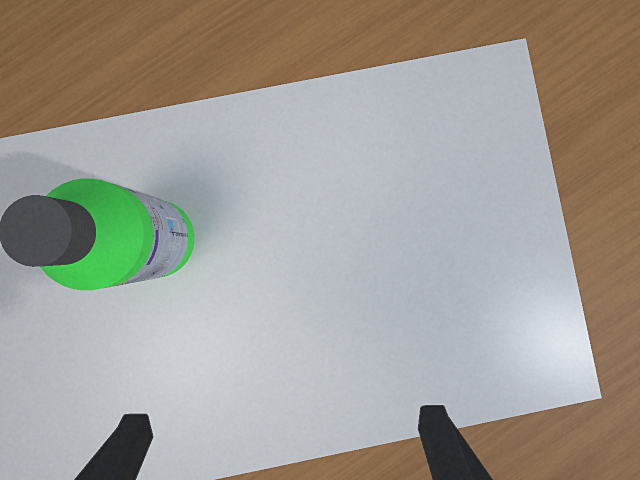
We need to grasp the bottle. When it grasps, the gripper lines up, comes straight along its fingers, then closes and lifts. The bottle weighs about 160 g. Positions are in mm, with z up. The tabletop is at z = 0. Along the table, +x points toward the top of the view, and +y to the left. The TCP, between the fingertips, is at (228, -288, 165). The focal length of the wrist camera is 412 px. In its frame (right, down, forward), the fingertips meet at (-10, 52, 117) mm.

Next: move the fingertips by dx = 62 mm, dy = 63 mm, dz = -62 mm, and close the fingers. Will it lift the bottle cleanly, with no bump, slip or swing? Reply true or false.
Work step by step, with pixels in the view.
Open fingertips: (62, 220) and (237, 216)
Their height above the table: 103 mm
Way in: a finger hits the bottle at (30, 251).
Answer: false

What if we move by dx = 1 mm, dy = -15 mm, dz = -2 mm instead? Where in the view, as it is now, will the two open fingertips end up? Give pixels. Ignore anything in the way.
(206, 419) and (468, 412)

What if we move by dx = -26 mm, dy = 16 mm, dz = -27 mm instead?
(133, 468) and (352, 461)
